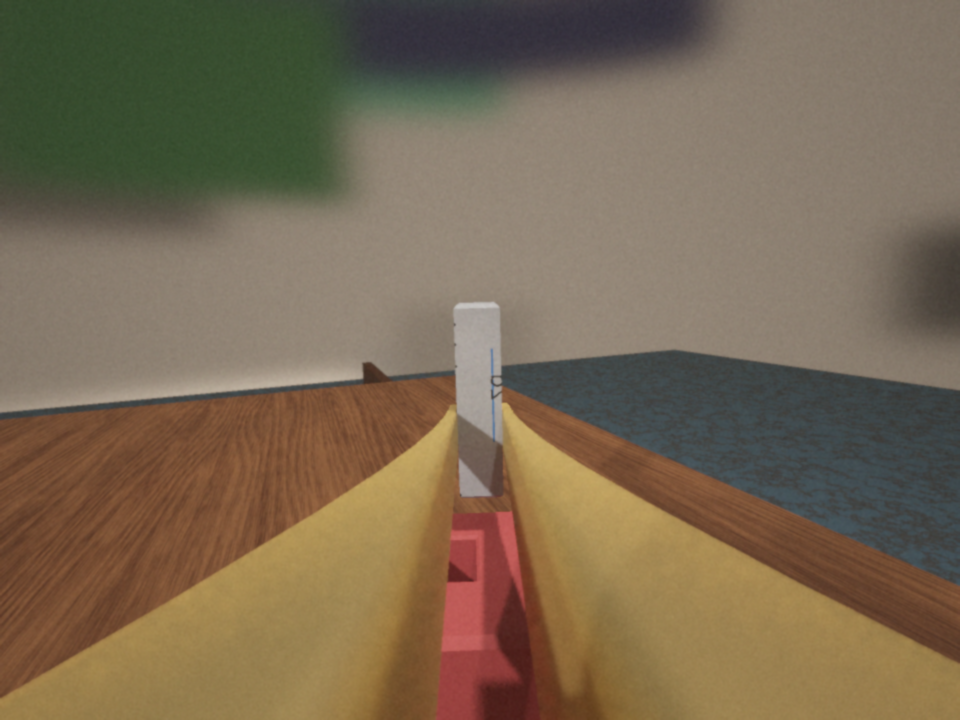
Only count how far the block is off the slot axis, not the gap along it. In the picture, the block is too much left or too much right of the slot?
Too much right

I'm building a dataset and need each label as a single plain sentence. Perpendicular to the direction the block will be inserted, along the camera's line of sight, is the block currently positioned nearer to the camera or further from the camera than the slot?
It is positioned further from the camera.

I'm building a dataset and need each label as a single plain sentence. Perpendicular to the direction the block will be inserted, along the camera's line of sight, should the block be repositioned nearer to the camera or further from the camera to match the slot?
It should be repositioned nearer to the camera.
